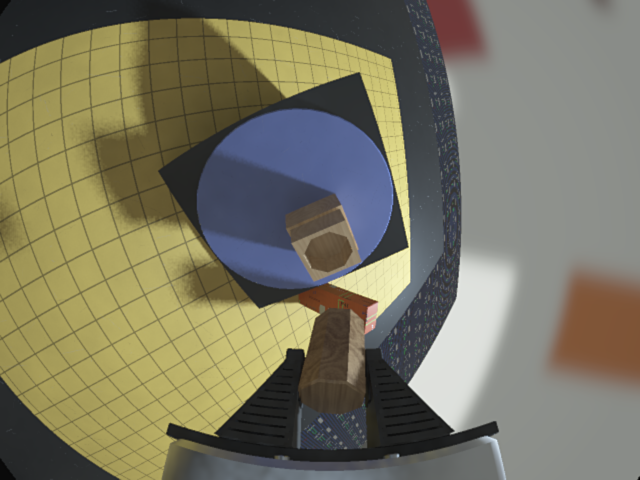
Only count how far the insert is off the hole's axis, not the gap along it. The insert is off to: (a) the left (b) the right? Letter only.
a

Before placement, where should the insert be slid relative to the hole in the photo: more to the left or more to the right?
It should be slid more to the right.

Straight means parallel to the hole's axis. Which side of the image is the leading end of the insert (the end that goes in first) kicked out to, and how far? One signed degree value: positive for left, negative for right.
-12.8°

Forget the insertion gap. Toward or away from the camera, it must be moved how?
Toward the camera

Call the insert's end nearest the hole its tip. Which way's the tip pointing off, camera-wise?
Away from the camera.

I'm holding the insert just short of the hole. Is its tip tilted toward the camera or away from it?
Away from the camera.

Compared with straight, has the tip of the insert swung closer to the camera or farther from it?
farther
